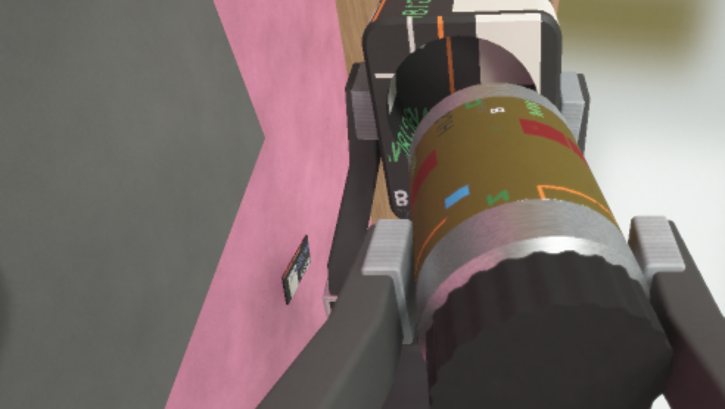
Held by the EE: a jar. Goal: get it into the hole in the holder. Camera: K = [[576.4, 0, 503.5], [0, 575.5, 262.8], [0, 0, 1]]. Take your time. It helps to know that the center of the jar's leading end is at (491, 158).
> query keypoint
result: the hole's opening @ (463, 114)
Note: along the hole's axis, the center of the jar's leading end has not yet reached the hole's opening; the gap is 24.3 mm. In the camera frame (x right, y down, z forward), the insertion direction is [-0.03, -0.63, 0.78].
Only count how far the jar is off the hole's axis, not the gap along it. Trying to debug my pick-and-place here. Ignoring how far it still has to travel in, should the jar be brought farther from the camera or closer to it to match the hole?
Closer

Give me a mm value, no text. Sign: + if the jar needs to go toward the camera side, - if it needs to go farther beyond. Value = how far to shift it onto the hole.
1.0

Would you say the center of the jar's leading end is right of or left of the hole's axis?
right

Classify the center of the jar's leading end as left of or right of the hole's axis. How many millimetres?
right, 7.8 mm

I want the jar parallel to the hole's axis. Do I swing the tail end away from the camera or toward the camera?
toward

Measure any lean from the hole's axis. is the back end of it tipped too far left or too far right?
right

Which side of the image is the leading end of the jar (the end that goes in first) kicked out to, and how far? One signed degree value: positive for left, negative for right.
7.4°
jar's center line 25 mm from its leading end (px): (505, 213)
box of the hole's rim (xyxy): [386, 36, 539, 180]
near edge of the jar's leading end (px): (494, 87)
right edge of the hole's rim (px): (539, 117)
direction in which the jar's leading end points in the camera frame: [-0.15, -0.65, 0.75]
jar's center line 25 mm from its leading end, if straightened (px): (492, 211)
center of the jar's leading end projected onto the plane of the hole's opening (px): (490, 118)
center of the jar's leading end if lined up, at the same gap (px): (461, 153)
